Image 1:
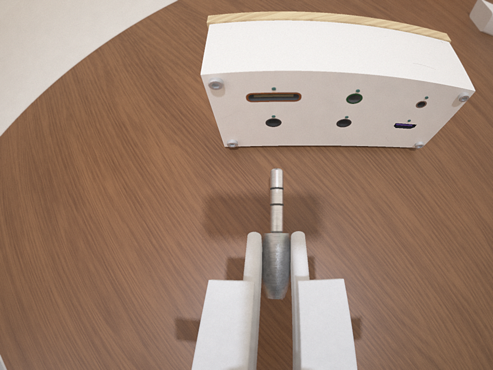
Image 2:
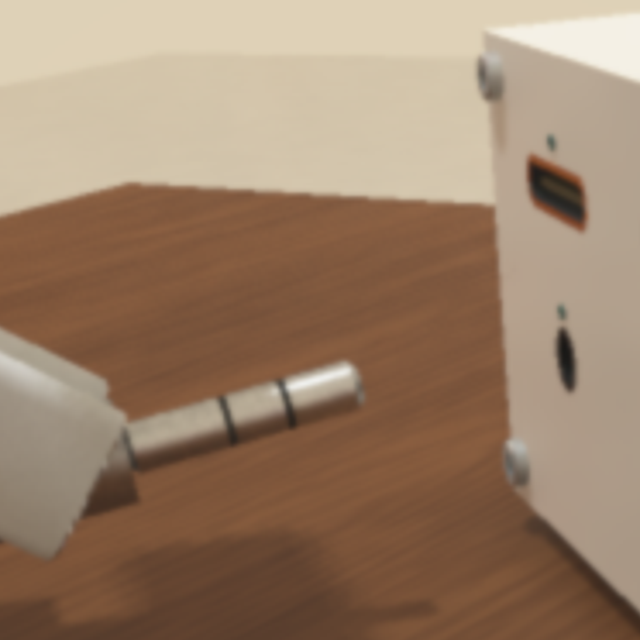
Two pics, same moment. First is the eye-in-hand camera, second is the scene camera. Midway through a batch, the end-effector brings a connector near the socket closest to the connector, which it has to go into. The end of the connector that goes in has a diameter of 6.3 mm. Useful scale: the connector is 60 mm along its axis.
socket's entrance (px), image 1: [273, 122]
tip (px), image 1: [276, 169]
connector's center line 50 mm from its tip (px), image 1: [275, 276]
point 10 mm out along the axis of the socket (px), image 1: [274, 139]
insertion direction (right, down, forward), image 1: [0.02, -0.94, 0.33]
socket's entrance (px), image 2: [566, 359]
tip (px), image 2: [358, 383]
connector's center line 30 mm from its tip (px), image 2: [124, 450]
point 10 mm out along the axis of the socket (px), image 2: [489, 370]
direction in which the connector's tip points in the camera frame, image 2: [0.95, -0.28, 0.13]
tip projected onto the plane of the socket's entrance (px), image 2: [567, 355]
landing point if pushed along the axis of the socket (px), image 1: [275, 121]
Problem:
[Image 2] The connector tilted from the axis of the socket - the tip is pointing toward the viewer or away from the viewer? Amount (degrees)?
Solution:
toward, 3°
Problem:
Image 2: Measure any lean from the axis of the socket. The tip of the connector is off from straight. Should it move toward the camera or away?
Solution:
away
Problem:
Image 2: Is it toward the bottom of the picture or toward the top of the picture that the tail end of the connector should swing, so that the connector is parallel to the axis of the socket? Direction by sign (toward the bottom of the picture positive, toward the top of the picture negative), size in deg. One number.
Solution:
-8
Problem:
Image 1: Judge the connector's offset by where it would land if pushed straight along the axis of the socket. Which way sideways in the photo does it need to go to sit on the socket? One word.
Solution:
left
